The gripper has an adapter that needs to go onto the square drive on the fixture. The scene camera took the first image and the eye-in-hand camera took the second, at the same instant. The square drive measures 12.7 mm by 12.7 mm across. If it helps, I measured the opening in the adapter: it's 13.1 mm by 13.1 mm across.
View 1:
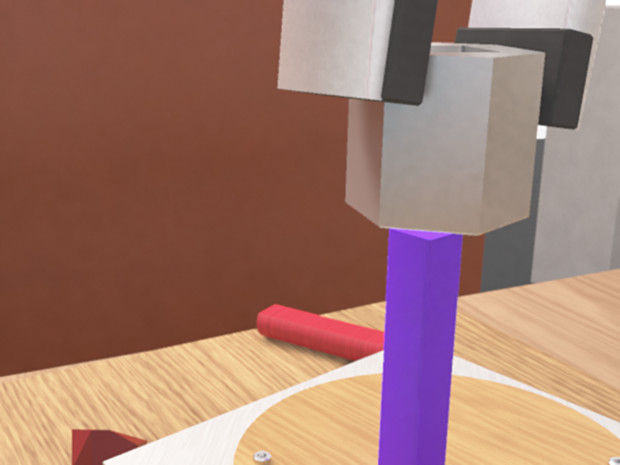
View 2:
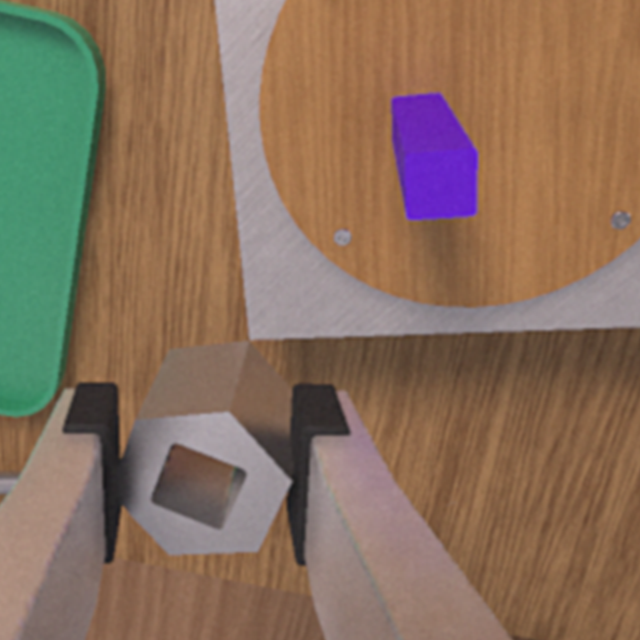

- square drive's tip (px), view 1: (426, 229)
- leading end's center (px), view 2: (222, 406)
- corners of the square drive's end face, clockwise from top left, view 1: (387, 227), (422, 218), (464, 230), (429, 240)
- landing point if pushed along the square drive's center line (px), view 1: (428, 315)
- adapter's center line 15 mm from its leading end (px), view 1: (441, 121)
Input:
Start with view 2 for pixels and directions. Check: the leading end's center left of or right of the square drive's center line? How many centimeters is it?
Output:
3.70 cm left
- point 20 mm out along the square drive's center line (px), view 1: (431, 145)
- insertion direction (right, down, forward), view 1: [-0.02, 0.96, 0.28]
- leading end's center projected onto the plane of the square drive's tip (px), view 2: (235, 362)
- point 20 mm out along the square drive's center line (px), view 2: (452, 215)
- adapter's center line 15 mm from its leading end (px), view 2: (209, 448)
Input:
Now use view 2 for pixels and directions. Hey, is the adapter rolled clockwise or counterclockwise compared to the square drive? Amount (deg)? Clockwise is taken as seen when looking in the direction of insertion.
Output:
26 deg clockwise
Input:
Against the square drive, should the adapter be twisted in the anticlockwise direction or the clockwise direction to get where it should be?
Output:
anticlockwise
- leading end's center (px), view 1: (435, 210)
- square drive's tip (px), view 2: (441, 185)
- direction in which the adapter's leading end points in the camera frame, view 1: [-0.02, 0.96, 0.28]
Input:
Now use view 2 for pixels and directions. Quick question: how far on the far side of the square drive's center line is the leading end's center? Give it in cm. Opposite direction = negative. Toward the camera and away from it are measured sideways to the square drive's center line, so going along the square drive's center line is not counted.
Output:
4.06
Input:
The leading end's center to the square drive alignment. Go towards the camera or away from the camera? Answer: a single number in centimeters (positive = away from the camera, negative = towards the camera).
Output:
-4.06
